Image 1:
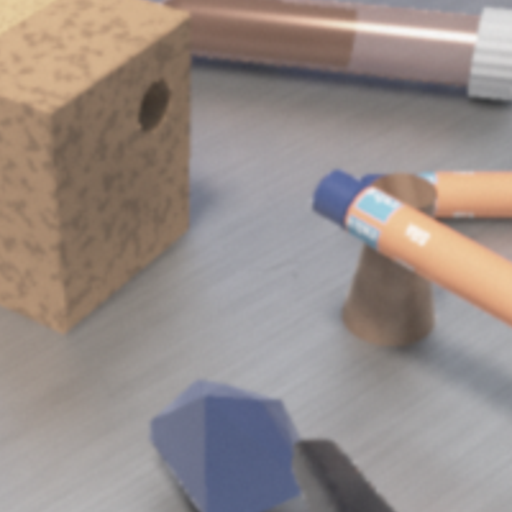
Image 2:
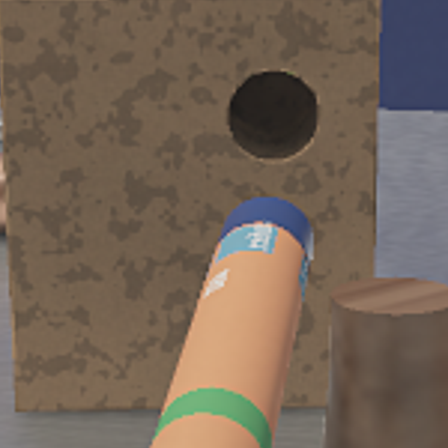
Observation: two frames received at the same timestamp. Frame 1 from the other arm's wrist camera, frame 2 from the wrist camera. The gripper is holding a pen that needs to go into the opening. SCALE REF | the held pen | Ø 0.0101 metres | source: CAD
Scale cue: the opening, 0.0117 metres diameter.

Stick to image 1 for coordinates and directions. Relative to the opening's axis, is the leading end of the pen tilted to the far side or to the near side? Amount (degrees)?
3° to the far side

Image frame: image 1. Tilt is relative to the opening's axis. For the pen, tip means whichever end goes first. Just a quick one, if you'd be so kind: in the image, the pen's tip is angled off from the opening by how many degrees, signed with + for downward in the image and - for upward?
-9°

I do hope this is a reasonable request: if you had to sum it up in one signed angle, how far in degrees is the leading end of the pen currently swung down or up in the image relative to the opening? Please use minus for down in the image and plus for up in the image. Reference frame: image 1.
+9°

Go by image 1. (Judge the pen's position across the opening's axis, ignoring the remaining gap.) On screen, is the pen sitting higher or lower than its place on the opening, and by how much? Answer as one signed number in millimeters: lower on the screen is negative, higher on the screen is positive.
-5 mm

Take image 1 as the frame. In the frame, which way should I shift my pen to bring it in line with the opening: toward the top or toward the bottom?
top

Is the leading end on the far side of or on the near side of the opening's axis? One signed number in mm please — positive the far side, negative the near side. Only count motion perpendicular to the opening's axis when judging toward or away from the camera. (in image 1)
0
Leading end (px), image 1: (324, 189)
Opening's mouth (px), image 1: (155, 106)
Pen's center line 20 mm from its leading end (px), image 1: (405, 235)
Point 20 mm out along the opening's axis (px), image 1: (233, 132)
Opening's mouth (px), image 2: (273, 116)
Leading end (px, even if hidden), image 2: (268, 237)
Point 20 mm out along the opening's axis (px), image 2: (281, 150)
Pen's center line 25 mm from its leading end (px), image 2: (244, 327)
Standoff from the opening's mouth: 44 mm
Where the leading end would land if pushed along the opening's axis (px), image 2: (254, 149)
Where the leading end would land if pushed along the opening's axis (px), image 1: (149, 128)
